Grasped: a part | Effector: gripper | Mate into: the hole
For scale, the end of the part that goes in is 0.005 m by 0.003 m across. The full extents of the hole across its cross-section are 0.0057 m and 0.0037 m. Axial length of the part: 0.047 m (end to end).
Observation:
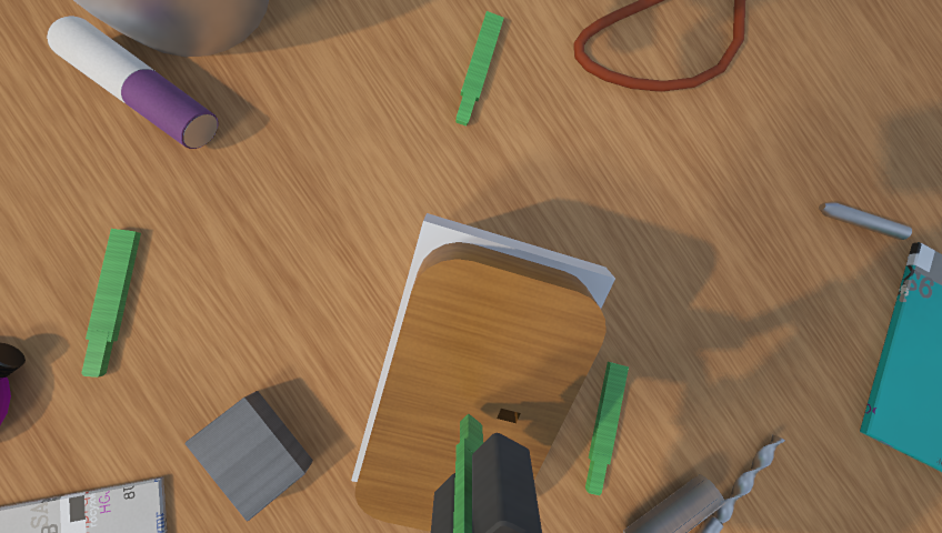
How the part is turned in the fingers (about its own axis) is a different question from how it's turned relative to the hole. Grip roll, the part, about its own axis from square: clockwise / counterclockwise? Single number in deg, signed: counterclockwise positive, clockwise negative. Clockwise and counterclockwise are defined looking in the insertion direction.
-7
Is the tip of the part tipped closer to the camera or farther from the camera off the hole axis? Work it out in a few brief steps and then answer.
If it were straight, the part would be seen about 42° from end-on
It's seen about 35° from end-on
Its back end leans 42 - 35 = 7° closer to the camera, so its tip points farther from the camera
Final answer: Farther
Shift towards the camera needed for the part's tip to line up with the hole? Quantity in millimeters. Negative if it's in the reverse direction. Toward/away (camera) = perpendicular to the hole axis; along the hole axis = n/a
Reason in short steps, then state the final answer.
Tip at (471, 421), hole at (508, 415)
Gap along the axis ≈ 4.6 mm
Pushed straight in, it lands at (471, 408)
Its miss has a component of 9.3 px closer to the camera
Scale that way ≈ 2.96 px/mm
Offset = 9.3 / 2.96 = 3.1 mm
Final answer: -3.1
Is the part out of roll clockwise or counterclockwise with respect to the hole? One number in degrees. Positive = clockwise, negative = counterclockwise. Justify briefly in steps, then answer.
Across its tip, its midline runs from (465, 416) to (477, 425)
Matched to the hole, that would run from (463, 419) to (478, 423)
So it's rolled about 26° clockwise
Final answer: +26
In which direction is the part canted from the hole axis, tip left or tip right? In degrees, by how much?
1° left
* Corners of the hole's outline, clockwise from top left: (500, 408), (520, 413), (516, 423), (496, 418)
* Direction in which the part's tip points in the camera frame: [-0.01, -0.24, 0.97]
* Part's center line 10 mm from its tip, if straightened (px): (471, 451)
